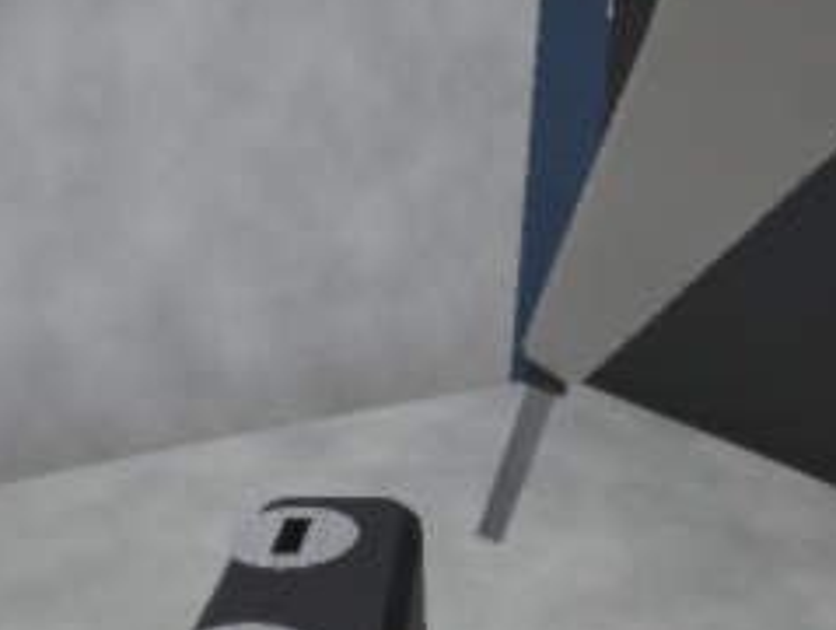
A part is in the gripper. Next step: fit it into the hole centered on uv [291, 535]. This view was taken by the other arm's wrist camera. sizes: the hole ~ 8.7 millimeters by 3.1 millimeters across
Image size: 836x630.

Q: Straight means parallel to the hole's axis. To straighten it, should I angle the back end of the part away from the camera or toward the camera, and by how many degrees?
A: Away from the camera, 15 degrees

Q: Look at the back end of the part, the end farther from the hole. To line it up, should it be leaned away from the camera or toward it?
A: Away

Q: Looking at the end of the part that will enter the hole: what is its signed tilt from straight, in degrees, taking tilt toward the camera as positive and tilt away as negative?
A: -15°

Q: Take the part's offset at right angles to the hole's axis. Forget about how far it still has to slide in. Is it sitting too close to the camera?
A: Yes

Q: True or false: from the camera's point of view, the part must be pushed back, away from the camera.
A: True

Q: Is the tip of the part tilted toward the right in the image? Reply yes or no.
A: no

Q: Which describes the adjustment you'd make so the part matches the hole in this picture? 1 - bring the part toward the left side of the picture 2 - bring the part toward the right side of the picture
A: 1

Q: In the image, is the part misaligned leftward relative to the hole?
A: No

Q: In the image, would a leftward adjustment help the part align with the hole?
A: Yes

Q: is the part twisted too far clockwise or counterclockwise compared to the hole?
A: clockwise

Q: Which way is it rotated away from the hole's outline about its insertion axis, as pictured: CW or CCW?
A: CW
